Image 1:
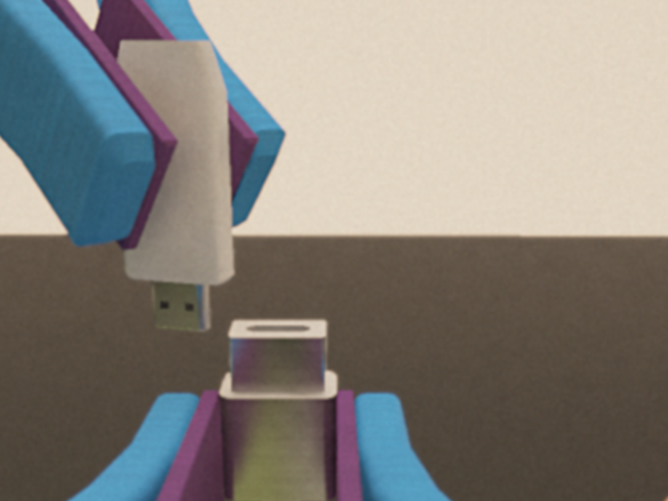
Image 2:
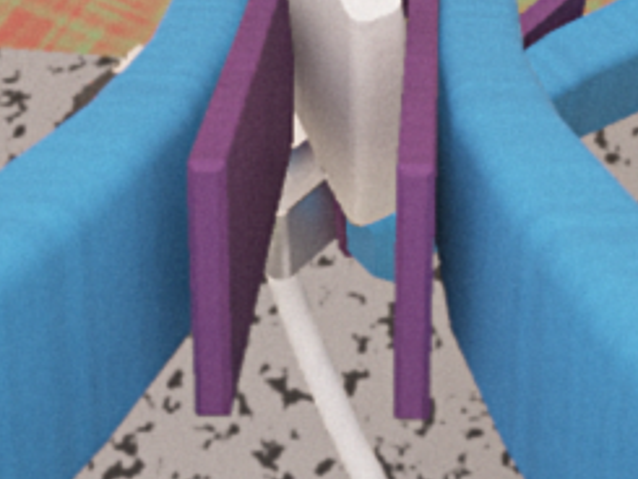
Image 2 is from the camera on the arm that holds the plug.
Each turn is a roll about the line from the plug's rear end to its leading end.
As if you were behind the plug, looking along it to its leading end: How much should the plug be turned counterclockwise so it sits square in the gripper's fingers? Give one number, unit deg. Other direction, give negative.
-28

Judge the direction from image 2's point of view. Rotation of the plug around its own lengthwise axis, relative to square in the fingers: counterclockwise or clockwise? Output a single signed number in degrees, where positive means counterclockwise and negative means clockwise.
28
